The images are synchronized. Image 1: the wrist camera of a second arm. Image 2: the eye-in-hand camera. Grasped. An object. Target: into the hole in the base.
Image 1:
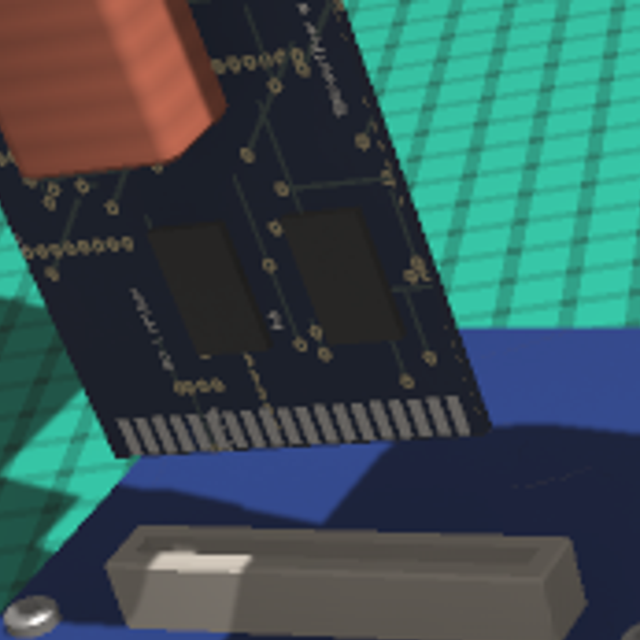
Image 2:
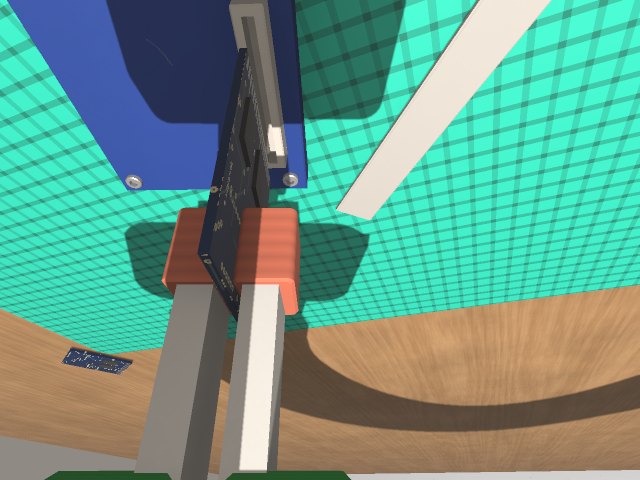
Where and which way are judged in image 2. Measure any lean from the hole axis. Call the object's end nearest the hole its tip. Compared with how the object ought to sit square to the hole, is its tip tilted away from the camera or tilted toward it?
Toward it

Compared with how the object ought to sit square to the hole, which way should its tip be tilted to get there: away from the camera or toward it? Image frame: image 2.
Away from the camera

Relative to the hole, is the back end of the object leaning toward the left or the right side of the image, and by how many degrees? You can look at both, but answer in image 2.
Toward the right side, 3 degrees

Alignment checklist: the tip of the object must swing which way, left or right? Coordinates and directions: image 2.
right

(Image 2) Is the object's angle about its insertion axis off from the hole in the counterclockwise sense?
No.

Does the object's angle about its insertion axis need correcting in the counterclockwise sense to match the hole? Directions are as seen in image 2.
Yes.
